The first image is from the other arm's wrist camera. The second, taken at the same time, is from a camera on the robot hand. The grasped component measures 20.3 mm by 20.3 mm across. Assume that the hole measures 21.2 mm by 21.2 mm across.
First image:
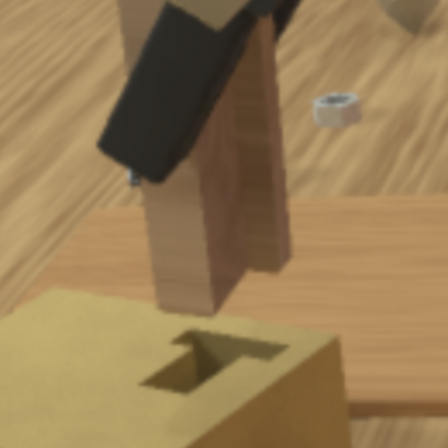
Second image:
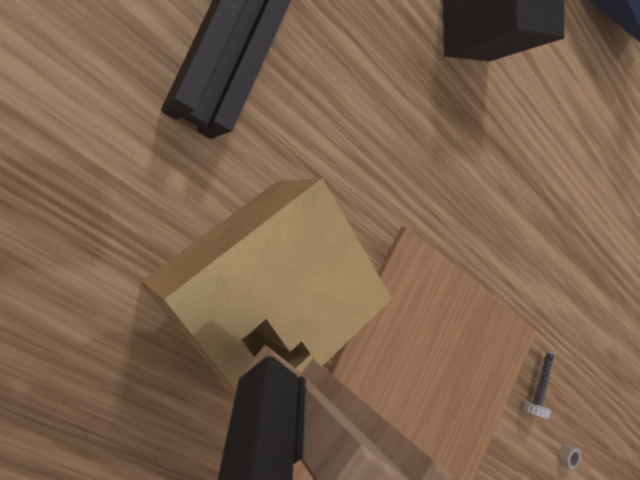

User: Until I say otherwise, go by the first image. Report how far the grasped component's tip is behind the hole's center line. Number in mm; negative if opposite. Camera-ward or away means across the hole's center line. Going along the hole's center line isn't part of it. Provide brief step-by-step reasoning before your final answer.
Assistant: The first image: tip at (210, 286), hole at (201, 362)
The second image: tip at (278, 376), hole at (271, 353)
Let g be the gap along the axis, d the offset away from the first image's camera, and s the offset to the right in the first image
s ≈ 3.3 mm
In the first image it looks 11.8 mm out along the axis: 0.91 g + 0.41 d = 11.8
In the second image it looks 5.6 mm out along the axis: 0.49 g + 0.8 d + 0.34 s = 5.6
Solving: g = 14.4 mm, d = -3.2 mm
Final answer: -3.2
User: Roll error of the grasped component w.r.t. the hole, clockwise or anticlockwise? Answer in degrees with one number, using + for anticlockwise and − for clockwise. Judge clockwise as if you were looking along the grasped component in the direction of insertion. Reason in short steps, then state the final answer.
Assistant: Across its tip, its midline runs from (158, 280) to (264, 292)
Matched to the hole, that would run from (165, 273) to (257, 299)
So it's rolled about 14° anticlockwise
Final answer: 14
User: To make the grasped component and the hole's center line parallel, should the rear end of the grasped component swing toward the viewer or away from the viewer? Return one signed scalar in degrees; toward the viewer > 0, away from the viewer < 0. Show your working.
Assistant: If it were straight, the grasped component would be seen about 68° from end-on
It's seen about 60° from end-on
Its rear end leans 68 - 60 = 8° toward the viewer, so its tip points away from the viewer
Final answer: -8
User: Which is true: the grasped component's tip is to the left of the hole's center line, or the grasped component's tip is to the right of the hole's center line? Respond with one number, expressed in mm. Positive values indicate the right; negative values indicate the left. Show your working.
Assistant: Tip at (210, 286), hole at (201, 362)
Gap along the axis ≈ 14.5 mm
Pushed straight in, it lands at (223, 367)
Its miss has a component of 20.4 px to the right
Scale that way ≈ 6.14 px/mm
Offset = 20.4 / 6.14 = 3.3 mm
Final answer: 3.3
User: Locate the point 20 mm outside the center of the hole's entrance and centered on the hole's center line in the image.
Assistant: (184, 250)
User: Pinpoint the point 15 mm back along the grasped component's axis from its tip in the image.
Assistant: (201, 203)
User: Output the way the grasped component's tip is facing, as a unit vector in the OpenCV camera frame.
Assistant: [0.06, 0.74, 0.67]
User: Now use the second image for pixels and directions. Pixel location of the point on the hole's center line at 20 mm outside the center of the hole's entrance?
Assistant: (299, 371)
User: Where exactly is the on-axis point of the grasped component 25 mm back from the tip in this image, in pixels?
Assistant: (307, 408)
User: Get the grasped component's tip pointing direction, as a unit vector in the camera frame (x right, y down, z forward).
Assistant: [-0.36, -0.07, 0.93]
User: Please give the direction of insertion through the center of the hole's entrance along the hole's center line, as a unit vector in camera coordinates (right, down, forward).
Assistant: [-0.50, -0.07, 0.87]
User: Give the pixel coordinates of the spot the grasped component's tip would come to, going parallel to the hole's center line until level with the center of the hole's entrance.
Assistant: (259, 362)
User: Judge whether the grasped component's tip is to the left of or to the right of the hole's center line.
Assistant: Left
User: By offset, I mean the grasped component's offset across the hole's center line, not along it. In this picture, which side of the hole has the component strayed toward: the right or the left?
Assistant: It has strayed toward the left.
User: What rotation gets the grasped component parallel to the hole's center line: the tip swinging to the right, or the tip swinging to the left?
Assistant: Left
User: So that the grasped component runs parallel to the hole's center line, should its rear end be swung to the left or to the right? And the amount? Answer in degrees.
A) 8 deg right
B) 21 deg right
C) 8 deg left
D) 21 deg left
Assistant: A
